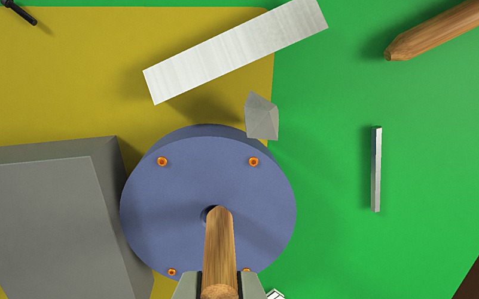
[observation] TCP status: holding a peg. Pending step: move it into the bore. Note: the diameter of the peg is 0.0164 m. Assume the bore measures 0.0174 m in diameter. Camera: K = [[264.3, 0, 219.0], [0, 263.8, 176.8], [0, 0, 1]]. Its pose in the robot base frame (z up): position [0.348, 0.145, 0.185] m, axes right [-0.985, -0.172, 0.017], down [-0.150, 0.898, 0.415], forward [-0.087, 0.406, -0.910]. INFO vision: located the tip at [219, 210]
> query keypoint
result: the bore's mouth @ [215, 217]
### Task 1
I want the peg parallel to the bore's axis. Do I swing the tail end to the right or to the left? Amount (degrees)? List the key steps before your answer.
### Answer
Tip at [219, 210]
50 mm back along its center line: [219, 265]
If it were straight, that would be at [221, 263]
The difference has a component of 1.7 px to the left
At about 2.04 px/mm, that's 1.7 / 2.04 = 0.8 mm
Its tail end leans asin(0.8 / 50) = 1° that way, so its tip points to the right
=> Right, 1 degree

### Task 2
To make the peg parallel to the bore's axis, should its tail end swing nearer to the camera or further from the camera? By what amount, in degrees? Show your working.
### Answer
Tip at [219, 210]
50 mm back along its center line: [219, 265]
If it were straight, that would be at [221, 263]
The difference has a component of 1.7 px further from the camera
At about 1.57 px/mm, that's 1.7 / 1.57 = 1.1 mm
Its tail end leans asin(1.1 / 50) = 1° that way, so its tip points nearer to the camera
=> Nearer, 1 degree

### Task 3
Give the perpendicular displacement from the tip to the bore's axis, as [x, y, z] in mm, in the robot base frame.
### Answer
[1.6, 7.3, 0.0]

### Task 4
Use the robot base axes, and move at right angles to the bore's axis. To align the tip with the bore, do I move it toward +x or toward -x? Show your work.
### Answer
Move to the right ≈ -2.9 mm, along [-0.98, -0.18, 0.00]
Move further from the camera ≈ 6.9 mm, along [-0.18, 0.98, 0.00]
x: -2.9 × -0.98 + 6.9 × -0.18 = 1.6 mm
=> +x

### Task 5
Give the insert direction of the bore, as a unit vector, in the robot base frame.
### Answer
[0.00, 0.00, -1.00]

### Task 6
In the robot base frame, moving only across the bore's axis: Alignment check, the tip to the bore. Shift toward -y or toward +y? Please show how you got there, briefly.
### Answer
Move to the right ≈ -2.9 mm, along [-0.98, -0.18, 0.00]
Move further from the camera ≈ 6.9 mm, along [-0.18, 0.98, 0.00]
y: -2.9 × -0.18 + 6.9 × 0.98 = 7.3 mm
=> +y

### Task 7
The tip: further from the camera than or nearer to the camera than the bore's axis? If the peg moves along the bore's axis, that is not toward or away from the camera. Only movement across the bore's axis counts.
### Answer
Nearer

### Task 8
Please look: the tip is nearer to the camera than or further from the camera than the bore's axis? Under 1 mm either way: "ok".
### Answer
Nearer

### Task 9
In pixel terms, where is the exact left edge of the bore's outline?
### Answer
[202, 218]

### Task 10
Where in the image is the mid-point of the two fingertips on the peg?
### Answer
[219, 274]

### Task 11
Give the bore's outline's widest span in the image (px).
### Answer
26 px

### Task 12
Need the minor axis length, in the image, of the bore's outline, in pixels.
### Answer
22 px

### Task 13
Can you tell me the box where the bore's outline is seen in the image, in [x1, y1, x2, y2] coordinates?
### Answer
[202, 206, 227, 228]

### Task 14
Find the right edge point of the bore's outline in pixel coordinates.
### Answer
[228, 217]

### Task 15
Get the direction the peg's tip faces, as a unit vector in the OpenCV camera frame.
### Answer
[0.00, -0.43, 0.90]

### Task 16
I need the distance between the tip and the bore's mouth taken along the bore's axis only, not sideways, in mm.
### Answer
1.4 mm

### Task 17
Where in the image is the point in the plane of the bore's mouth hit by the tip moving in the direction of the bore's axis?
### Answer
[219, 208]

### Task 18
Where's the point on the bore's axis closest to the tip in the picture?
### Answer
[215, 219]

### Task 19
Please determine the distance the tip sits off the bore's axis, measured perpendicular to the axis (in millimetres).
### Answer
7.5 mm
